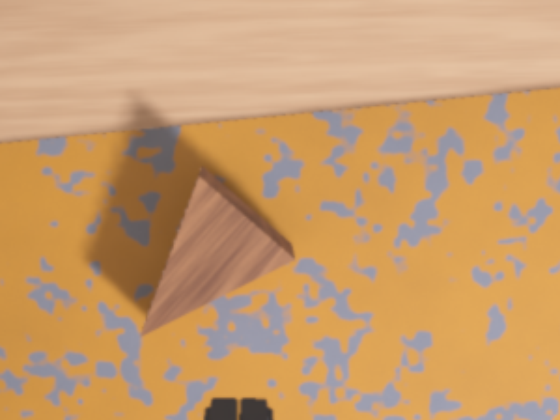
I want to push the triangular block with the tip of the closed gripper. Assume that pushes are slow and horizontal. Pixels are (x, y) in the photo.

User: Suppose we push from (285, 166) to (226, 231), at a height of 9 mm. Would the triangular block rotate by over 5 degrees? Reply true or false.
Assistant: false
